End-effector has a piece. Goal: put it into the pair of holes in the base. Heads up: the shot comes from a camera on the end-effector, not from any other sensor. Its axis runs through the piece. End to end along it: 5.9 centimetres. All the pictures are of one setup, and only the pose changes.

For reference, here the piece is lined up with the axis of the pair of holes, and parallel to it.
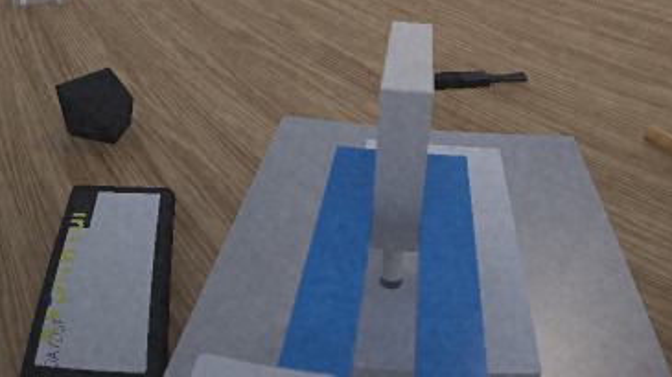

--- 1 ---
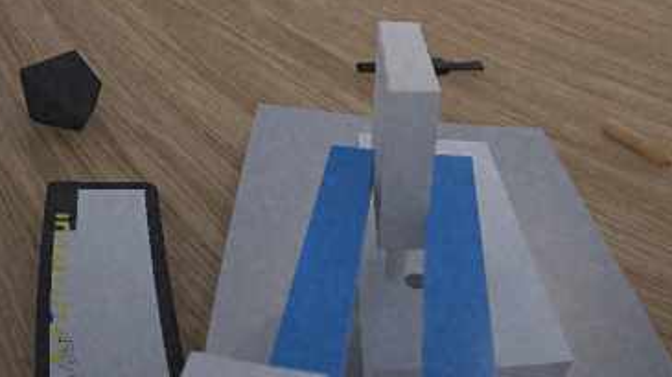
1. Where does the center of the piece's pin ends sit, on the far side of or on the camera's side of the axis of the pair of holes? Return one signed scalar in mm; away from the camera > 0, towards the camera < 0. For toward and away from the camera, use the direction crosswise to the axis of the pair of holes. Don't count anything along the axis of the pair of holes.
-3.0

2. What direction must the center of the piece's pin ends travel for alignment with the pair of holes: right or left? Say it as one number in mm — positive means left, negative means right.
-5.7

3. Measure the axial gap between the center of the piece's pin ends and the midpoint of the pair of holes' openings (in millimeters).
2.7 mm
